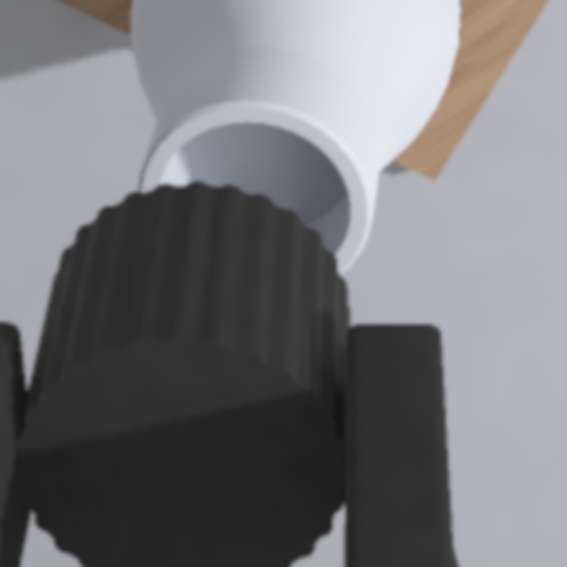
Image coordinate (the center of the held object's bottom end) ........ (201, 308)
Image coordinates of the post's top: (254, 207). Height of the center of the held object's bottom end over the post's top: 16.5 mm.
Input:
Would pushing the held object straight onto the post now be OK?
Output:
No. Tilt the held object's tail end 4 degrees to the left, pivoting on its leading end. Move the held object 3.2 mm to the right and 3.9 mm toward the viewer. Then slide it straight on.
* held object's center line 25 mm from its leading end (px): (184, 452)
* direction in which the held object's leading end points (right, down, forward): [0.00, -0.57, 0.82]
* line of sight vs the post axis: 33 degrees
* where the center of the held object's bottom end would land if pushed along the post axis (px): (220, 228)
